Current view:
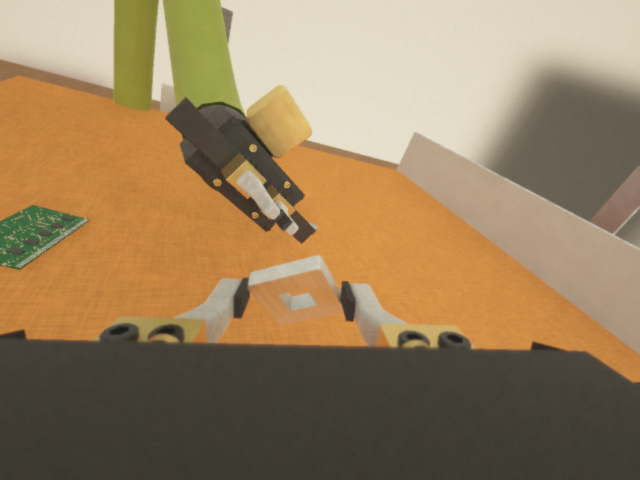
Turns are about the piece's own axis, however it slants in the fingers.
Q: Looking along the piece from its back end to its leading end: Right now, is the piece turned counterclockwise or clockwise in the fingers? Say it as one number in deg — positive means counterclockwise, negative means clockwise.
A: +25.2
